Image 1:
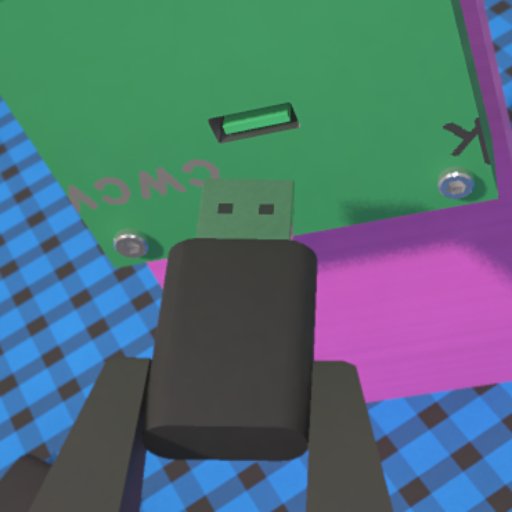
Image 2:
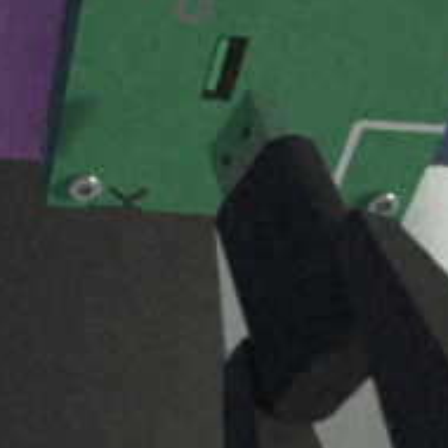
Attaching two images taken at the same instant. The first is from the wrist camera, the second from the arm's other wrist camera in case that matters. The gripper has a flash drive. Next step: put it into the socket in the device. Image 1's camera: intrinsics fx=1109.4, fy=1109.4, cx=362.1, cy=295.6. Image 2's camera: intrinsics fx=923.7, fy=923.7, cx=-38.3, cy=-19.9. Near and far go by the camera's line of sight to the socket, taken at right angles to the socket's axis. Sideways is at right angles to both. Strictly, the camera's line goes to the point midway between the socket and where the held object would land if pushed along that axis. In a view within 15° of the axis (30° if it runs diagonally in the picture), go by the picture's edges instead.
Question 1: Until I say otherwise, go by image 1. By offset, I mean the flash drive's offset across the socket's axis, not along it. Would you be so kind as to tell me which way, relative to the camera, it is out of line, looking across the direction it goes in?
Away from the camera
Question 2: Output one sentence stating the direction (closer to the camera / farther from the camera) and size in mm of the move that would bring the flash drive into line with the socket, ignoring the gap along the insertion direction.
Move it 0.7 mm closer to the camera.
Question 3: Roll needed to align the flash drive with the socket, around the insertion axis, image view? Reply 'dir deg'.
ccw 16
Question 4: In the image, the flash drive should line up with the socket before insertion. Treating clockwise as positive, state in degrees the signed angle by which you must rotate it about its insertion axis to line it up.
-16°
